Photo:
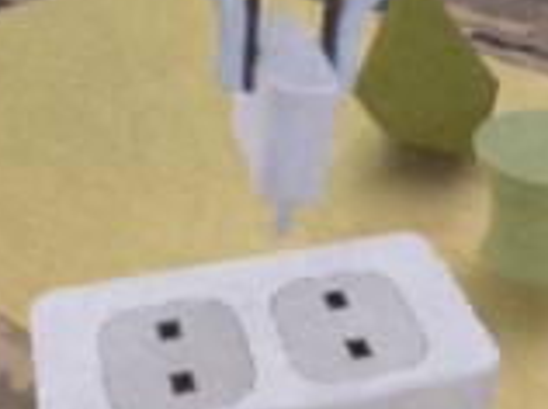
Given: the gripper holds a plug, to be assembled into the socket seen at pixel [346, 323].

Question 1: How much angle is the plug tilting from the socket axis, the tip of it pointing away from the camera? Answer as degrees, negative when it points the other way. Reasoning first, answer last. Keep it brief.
If it were straight, the plug would be seen about 58° from end-on
It's seen about 57° from end-on
Its top leans 58 - 57 = 1° nearer to the camera, so its tip points further from the camera
So: 1
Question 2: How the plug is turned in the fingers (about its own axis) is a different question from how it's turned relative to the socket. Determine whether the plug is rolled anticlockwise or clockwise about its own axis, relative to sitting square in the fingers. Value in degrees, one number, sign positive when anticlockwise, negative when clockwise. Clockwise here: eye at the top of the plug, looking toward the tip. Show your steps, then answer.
Across its tip, its midline runs from (262, 211) to (276, 211)
Square in the fingers, that would run from (262, 211) to (276, 211)
So it's rolled about 0°
So: 0
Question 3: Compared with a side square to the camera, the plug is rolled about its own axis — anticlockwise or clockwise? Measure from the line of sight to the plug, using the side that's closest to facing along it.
Anticlockwise
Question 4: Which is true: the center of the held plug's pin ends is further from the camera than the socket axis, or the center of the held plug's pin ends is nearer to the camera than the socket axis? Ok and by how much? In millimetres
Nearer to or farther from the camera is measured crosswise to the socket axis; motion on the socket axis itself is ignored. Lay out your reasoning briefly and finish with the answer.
Tip at (269, 211), socket at (346, 323)
Gap along the axis ≈ 20.7 mm
Pushed straight in, it lands at (273, 272)
Its miss has a component of 53.5 px further from the camera
Scale that way ≈ 2.15 px/mm
Offset = 53.5 / 2.15 = 24.9 mm
So: 24.9 mm further
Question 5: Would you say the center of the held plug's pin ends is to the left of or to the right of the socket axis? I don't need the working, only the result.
Left
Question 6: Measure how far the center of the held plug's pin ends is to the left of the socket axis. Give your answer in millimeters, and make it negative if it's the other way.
20.1
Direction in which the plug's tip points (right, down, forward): [-0.18, 0.76, 0.62]
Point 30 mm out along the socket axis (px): (346, 230)
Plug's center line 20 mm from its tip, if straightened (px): (265, 146)
